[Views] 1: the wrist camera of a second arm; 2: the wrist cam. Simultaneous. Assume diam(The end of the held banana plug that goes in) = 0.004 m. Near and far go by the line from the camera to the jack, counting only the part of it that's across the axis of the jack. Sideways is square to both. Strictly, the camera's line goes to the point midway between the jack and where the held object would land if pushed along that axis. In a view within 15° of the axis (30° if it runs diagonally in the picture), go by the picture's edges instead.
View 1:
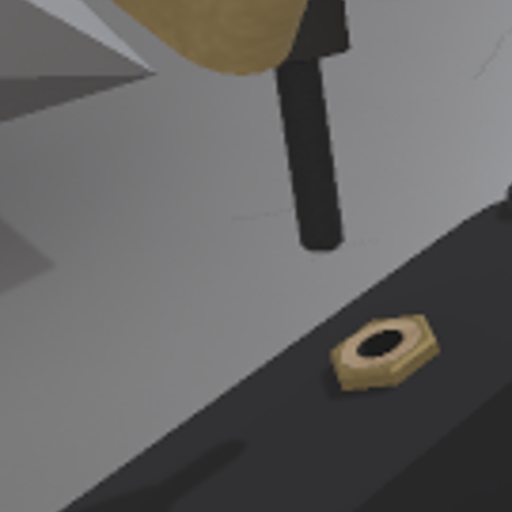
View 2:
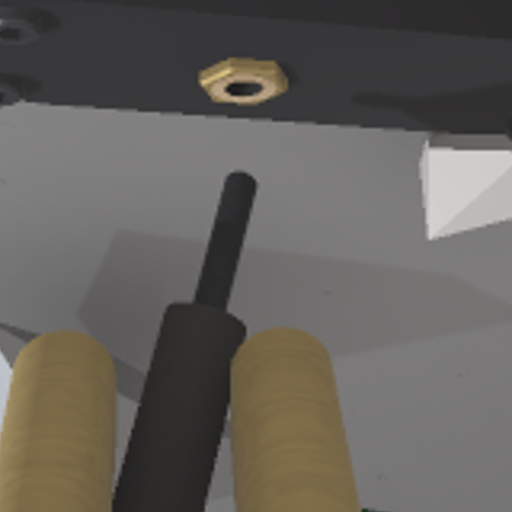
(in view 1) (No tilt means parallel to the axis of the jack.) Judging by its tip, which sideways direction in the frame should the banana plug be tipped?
Right
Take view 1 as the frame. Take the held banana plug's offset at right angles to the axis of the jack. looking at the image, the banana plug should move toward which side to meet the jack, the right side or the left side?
the right side
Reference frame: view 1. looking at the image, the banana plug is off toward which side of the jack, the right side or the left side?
the left side
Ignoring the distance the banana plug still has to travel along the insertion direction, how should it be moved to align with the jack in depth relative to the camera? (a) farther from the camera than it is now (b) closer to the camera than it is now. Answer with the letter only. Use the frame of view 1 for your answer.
b
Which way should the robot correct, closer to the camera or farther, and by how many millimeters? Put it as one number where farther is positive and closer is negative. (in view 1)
-2 mm
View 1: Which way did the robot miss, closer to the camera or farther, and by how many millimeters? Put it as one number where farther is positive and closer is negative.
+2 mm
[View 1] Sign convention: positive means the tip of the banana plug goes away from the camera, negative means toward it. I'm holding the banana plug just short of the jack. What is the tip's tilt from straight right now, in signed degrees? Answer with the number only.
-6
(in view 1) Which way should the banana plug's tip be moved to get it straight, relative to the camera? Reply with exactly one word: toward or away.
away
